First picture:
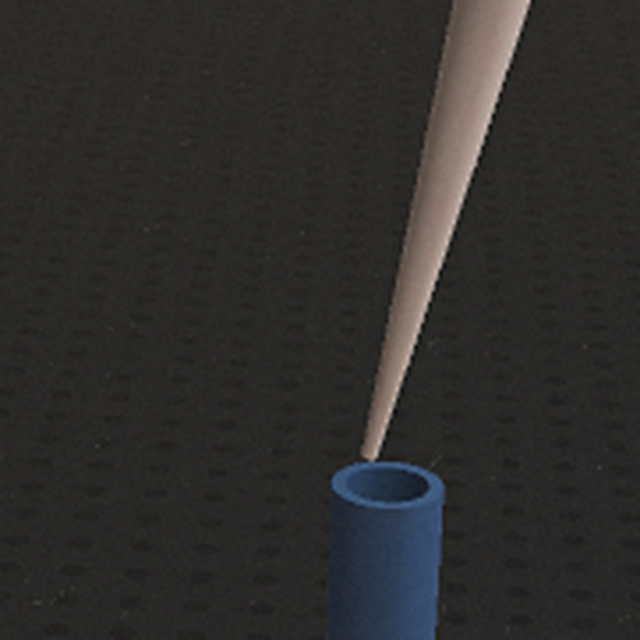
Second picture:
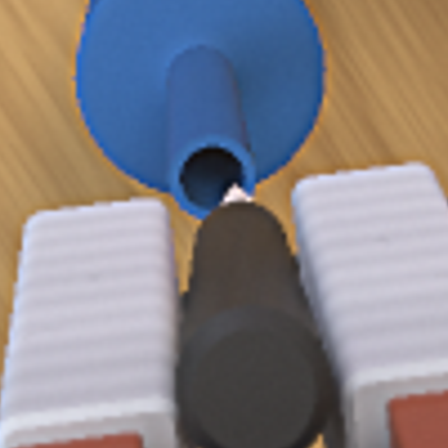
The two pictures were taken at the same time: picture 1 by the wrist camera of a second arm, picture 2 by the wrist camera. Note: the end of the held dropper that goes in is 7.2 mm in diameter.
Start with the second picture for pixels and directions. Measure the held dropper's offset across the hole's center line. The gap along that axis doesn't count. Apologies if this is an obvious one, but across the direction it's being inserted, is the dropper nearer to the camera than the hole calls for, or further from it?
further
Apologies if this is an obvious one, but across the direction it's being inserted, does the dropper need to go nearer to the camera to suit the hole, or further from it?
nearer
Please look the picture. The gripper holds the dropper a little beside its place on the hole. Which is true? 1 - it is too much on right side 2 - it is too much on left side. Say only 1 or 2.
1
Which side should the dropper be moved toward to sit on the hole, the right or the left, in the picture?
left
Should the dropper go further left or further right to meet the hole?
left
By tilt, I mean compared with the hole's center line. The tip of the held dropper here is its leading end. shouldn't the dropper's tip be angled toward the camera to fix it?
yes
